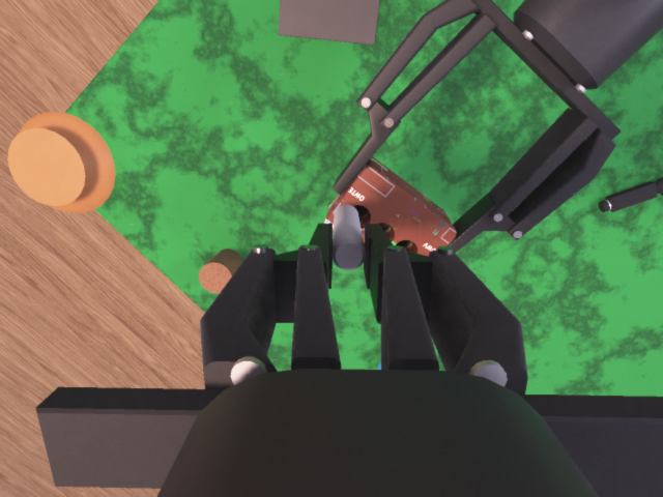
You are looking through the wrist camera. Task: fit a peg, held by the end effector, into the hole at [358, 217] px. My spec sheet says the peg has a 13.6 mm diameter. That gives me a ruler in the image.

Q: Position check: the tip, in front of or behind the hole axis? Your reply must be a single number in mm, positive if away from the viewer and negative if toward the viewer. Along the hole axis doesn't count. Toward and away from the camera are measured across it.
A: 0
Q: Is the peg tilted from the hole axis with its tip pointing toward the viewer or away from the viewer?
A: Away
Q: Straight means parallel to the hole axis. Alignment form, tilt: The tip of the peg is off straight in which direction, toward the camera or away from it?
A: The tip is off straight by 5.1° away from the camera.
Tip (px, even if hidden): (346, 215)
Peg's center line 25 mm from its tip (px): (347, 228)
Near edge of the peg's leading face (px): (347, 206)
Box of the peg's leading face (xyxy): [336, 206, 355, 225]
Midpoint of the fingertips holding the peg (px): (348, 246)
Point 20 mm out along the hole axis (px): (356, 230)
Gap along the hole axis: 1 mm
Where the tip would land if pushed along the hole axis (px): (346, 215)
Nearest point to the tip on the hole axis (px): (357, 218)
